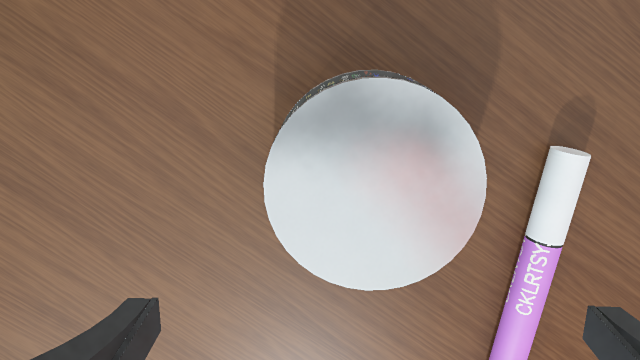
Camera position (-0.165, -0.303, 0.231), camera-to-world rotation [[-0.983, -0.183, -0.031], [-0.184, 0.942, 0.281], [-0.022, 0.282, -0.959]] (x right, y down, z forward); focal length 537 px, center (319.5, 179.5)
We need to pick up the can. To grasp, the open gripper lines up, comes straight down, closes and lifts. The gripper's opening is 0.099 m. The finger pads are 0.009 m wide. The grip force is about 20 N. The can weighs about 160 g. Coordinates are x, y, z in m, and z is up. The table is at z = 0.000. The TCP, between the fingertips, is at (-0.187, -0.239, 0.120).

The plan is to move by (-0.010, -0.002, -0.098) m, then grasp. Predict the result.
It's held firmly, and lifts cleanly.

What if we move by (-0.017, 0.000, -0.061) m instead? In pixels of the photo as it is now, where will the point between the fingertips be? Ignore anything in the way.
(406, 232)

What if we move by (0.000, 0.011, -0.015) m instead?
(358, 322)

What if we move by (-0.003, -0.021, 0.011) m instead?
(410, 261)

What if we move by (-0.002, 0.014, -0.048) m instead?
(356, 279)
